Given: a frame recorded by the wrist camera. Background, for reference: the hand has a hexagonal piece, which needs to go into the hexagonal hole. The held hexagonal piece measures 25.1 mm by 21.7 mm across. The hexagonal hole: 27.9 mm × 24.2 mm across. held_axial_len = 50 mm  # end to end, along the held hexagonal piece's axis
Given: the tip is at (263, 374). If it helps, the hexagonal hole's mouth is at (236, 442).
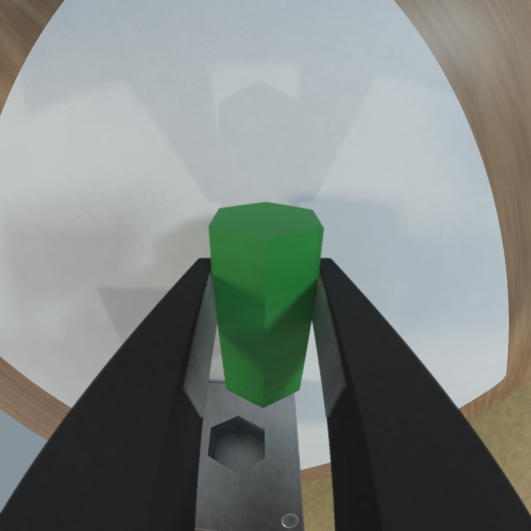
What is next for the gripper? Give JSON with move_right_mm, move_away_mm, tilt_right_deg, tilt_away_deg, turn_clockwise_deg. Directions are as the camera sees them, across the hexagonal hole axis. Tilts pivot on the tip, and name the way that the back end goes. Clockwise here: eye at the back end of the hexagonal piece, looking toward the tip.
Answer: {"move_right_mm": -12.1, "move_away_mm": -6.1, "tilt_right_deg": -1, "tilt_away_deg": -5, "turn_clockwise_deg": 0}
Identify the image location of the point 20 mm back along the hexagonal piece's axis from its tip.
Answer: (264, 327)
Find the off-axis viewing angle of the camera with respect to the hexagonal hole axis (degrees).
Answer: 19
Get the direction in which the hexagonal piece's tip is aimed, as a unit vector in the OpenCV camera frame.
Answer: [-0.02, 0.87, 0.49]
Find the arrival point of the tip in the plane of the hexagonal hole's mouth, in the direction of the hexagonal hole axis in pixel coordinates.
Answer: (262, 428)
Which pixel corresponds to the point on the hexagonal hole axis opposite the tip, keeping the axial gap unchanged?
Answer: (224, 394)
